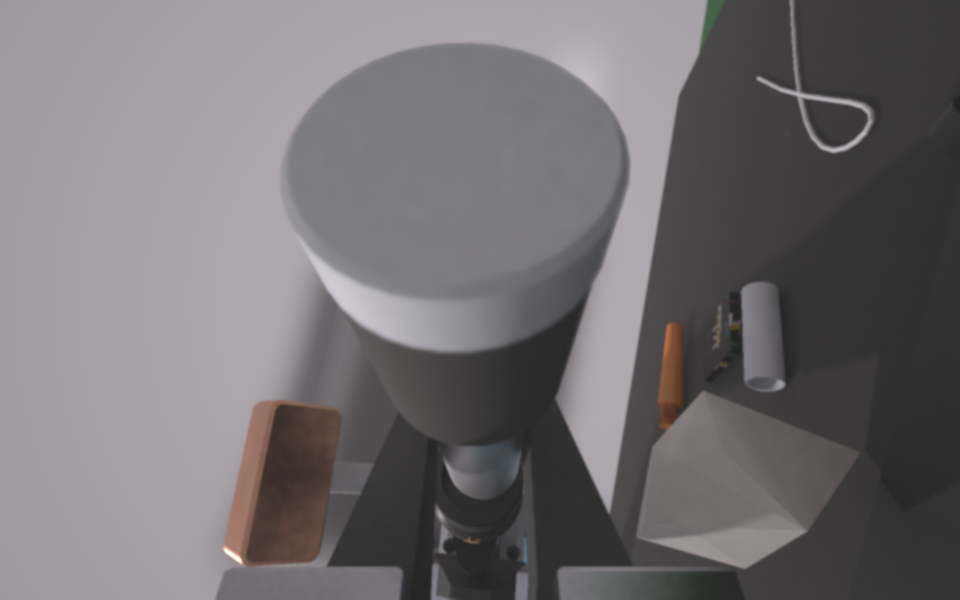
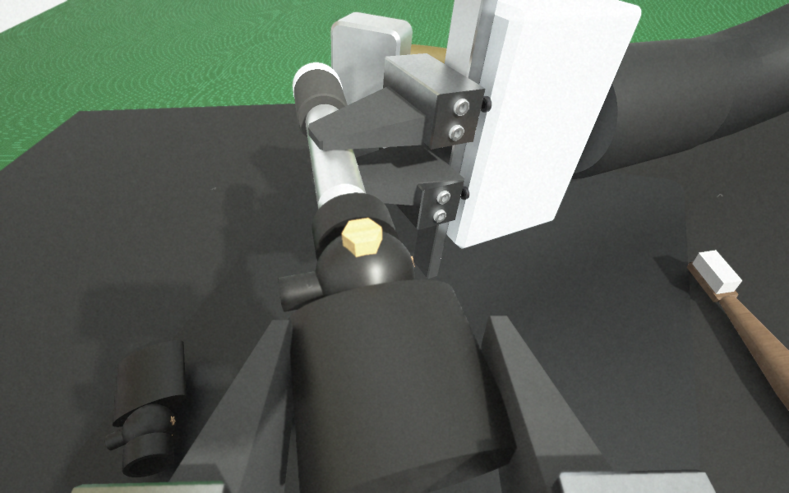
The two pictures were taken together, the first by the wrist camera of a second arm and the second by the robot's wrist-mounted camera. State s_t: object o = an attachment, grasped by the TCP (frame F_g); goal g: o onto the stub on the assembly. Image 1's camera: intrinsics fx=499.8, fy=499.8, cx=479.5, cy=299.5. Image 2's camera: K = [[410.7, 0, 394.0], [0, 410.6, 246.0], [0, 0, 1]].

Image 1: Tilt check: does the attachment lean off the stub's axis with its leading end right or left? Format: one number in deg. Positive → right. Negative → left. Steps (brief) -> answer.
Leading end at (476, 476)
50 mm back along its center line: (479, 511)
If it were straight, that would be at (481, 508)
The difference has a component of 2.7 px left
At about 3.33 px/mm, that's 2.7 / 3.33 = 0.8 mm
Its back end leans asin(0.8 / 50) = 1° that way, so its leading end points right
Final answer: 1
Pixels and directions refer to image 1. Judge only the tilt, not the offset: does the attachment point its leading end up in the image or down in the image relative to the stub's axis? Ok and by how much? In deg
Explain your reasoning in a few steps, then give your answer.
Leading end at (476, 476)
50 mm back along its center line: (479, 511)
If it were straight, that would be at (481, 508)
The difference has a component of 2.9 px down in the image
At about 3.58 px/mm, that's 2.9 / 3.58 = 0.8 mm
Its back end leans asin(0.8 / 50) = 1° that way, so its leading end points up in the image
Final answer: up, 1°
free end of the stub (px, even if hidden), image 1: (483, 464)
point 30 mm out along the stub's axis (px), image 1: (485, 489)
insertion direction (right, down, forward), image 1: [-0.03, -0.50, -0.87]
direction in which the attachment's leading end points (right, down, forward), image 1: [-0.01, -0.51, -0.86]
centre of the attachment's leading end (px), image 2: (351, 224)
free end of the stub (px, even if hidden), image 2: (344, 209)
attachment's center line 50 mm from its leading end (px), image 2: (400, 408)
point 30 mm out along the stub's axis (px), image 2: (362, 292)
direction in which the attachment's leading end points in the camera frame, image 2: [-0.24, -0.66, 0.71]
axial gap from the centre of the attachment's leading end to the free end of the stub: 8.4 mm
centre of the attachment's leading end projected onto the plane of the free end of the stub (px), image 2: (347, 204)
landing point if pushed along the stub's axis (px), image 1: (475, 467)
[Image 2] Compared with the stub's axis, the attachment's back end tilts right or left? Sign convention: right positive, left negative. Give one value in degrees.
1
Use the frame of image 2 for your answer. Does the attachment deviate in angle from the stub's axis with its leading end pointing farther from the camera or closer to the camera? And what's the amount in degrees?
farther, 1°
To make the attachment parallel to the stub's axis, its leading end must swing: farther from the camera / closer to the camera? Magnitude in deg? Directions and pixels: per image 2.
closer, 1°
